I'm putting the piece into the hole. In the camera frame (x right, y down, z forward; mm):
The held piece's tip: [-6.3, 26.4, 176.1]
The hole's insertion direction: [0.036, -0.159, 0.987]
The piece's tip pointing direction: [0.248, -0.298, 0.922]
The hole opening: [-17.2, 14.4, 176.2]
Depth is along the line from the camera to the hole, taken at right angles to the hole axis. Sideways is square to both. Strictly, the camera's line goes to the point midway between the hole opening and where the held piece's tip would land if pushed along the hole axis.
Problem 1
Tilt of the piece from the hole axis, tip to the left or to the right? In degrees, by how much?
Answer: Right, 8.6 degrees

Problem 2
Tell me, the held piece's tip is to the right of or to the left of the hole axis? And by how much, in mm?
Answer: Right, 14 mm

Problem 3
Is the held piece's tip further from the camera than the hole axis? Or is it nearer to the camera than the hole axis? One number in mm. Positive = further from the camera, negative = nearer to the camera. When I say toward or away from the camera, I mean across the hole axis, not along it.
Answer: 7

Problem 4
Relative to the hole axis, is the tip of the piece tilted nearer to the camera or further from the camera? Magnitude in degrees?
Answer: Nearer, 12.4 degrees
